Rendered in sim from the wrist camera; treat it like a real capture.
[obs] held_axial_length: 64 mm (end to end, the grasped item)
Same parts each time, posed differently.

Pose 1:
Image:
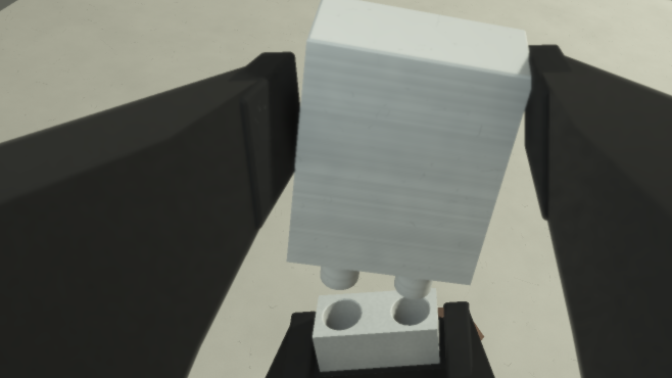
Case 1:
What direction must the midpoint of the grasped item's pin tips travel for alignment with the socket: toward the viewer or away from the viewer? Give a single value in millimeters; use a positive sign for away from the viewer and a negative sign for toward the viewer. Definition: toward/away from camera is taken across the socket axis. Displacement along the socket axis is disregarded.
5
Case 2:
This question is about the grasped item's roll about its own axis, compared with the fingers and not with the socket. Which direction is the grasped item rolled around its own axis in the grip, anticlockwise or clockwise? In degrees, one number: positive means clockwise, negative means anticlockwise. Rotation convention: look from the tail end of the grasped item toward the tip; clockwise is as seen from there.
0.1
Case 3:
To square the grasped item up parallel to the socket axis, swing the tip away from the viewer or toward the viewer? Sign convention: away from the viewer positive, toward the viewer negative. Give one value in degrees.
-3.6
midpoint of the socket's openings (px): [376, 311]

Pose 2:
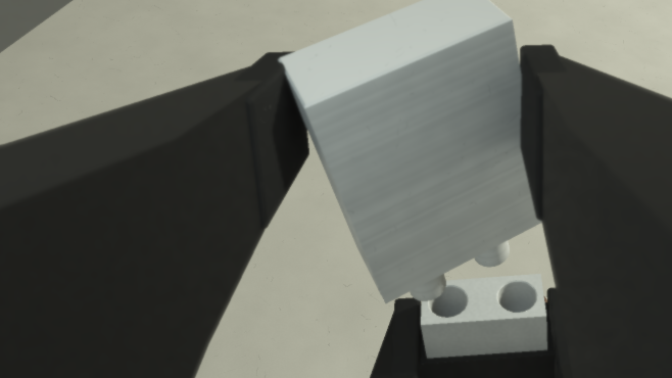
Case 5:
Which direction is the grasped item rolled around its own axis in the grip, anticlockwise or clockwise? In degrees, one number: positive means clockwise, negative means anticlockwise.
-25.6
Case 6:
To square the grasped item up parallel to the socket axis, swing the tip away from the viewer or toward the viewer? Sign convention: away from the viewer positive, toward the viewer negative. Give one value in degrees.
-2.7
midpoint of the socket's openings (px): [482, 298]

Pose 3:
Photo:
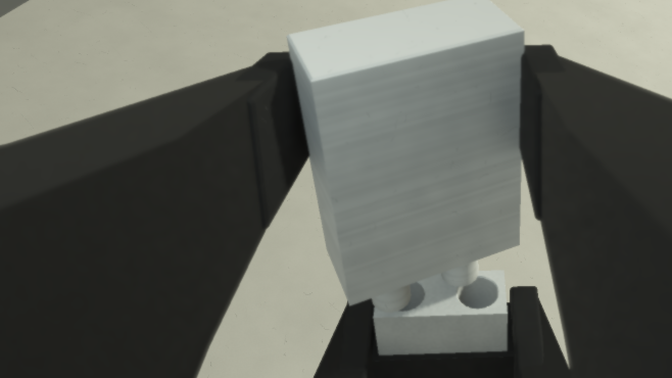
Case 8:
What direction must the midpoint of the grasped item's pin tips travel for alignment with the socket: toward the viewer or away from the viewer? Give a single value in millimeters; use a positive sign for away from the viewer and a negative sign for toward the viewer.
-1
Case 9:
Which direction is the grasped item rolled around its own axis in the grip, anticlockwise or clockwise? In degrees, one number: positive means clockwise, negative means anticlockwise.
-23.7
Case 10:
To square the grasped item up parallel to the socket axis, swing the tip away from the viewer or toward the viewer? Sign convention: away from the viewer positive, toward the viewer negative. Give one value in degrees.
0.0
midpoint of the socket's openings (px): [440, 293]

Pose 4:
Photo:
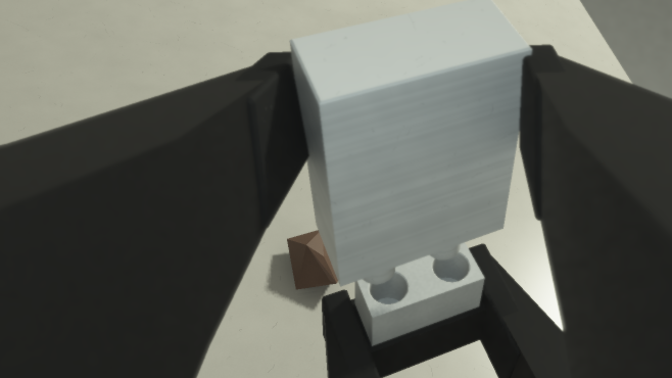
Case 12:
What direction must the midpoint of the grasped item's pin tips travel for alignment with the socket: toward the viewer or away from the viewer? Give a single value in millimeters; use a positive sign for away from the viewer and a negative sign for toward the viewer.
1
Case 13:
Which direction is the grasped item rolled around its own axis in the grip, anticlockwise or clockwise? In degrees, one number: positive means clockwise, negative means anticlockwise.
-24.1
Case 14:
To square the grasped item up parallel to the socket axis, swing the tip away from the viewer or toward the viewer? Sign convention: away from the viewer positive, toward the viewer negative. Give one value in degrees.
-1.8
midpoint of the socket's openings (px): [420, 276]

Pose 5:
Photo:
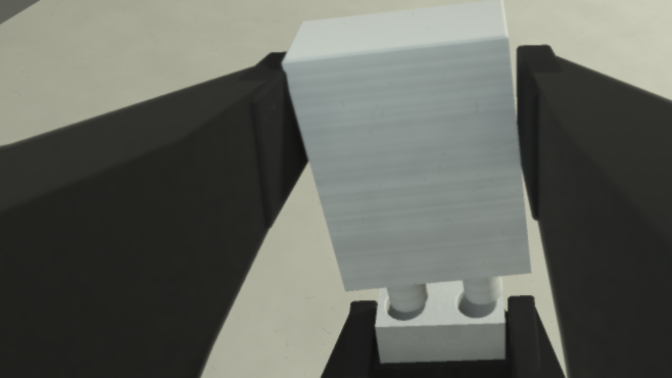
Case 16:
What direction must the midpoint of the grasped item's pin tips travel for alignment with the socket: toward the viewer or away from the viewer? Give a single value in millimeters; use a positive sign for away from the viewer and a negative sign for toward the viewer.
5
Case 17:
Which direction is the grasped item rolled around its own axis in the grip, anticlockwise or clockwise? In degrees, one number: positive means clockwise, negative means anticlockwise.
0.2
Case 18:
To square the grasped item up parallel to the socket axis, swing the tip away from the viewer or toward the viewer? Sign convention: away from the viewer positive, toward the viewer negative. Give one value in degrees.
4.4
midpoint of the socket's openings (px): [440, 302]

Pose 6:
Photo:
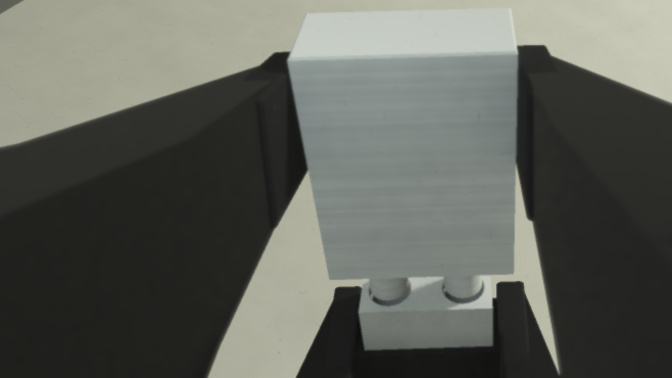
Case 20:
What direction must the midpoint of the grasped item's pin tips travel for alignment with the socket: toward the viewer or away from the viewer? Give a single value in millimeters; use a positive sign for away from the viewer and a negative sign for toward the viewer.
0
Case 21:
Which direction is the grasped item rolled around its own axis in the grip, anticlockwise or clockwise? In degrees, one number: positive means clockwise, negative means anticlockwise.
0.0
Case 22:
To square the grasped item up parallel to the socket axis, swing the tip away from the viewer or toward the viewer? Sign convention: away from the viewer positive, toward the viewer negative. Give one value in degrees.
0.0
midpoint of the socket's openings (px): [426, 288]

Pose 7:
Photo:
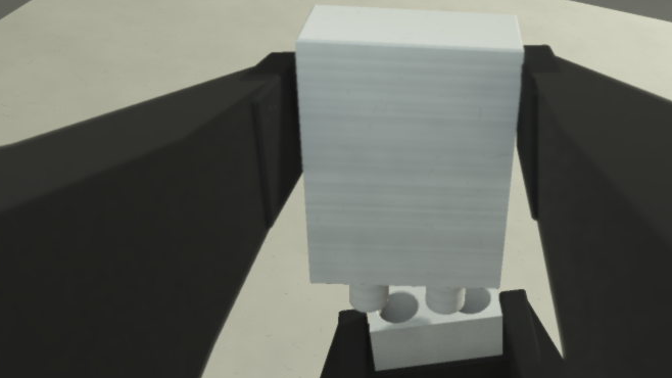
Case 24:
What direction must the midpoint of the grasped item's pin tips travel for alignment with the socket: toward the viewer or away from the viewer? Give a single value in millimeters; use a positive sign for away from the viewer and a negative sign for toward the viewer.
3
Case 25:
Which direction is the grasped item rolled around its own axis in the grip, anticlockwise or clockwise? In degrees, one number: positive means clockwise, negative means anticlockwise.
-0.1
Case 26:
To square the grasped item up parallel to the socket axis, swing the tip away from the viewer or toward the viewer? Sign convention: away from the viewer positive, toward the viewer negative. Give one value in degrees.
2.8
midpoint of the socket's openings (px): [434, 302]

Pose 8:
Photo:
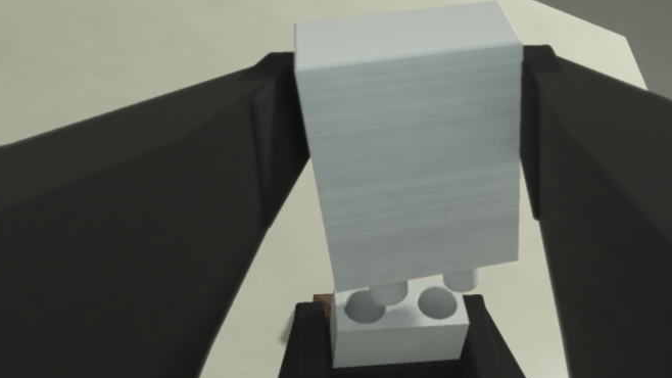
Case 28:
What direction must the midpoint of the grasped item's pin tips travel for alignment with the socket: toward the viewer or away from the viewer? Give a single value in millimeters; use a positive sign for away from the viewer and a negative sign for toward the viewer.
-2
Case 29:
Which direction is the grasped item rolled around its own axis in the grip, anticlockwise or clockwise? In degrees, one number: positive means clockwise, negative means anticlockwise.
-11.1
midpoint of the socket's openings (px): [401, 304]
